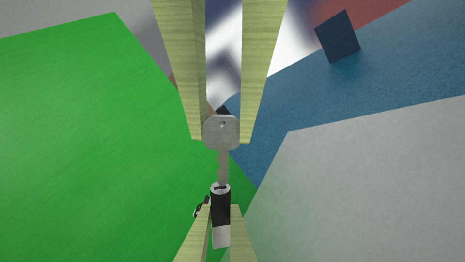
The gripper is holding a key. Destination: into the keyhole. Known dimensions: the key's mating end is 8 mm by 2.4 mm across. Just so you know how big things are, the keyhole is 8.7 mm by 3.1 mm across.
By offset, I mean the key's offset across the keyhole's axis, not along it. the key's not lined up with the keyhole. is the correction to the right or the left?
to the left

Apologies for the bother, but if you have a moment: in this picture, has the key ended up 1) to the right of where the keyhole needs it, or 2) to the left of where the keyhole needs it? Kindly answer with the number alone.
1

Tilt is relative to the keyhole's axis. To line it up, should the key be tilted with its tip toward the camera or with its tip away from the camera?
Tilt it 7° with its tip toward the camera.

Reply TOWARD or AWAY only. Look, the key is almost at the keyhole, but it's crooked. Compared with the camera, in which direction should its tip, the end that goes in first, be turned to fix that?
TOWARD
